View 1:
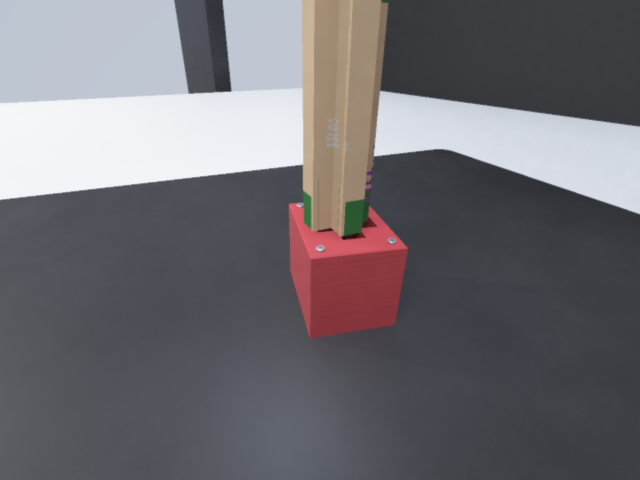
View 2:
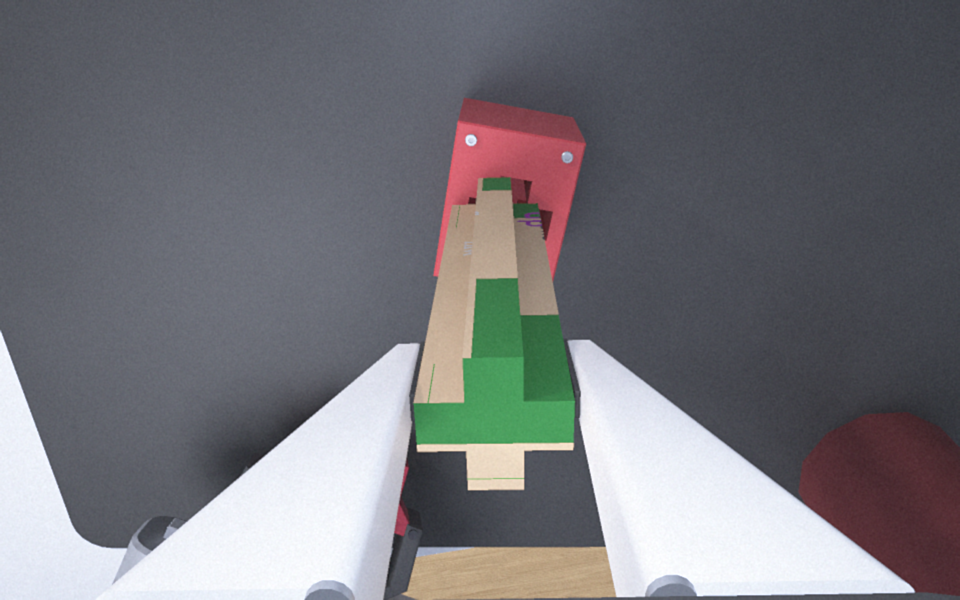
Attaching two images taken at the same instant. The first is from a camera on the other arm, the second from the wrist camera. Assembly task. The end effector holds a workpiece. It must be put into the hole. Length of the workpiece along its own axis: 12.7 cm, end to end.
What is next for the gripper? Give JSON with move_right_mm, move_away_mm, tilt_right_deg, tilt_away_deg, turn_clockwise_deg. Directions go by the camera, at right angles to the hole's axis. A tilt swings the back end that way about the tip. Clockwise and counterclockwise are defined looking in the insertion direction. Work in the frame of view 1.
{"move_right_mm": 4.5, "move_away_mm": 1.6, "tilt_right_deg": 0, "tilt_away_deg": -1, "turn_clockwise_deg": 12}
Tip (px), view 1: [335, 221]
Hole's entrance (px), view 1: [344, 224]
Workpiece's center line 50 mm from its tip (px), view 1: [340, 115]
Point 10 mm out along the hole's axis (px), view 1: [346, 206]
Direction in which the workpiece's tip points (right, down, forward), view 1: [-0.02, 0.88, 0.47]
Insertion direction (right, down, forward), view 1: [-0.02, 0.87, 0.49]
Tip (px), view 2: [495, 219]
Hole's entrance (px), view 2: [508, 219]
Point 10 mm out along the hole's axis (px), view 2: [508, 228]
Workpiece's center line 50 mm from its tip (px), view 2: [495, 272]
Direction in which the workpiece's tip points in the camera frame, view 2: [0.02, -0.42, 0.91]
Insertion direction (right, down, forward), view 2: [0.02, -0.43, 0.90]
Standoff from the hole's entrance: 2.2 mm
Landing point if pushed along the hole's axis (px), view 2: [495, 217]
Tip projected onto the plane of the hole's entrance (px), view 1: [335, 225]
